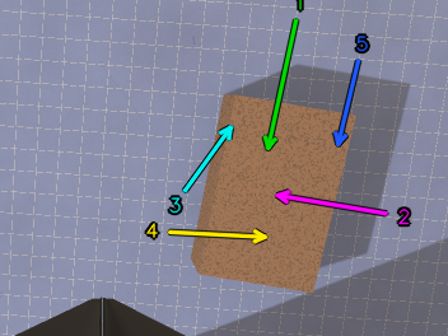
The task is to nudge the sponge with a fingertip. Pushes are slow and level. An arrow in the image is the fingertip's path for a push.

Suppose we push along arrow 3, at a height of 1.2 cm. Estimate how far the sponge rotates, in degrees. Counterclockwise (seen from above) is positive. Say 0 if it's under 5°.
-14

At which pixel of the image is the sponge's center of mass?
(267, 191)

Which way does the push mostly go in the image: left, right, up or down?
up

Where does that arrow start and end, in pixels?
From (185, 190) to (230, 127)
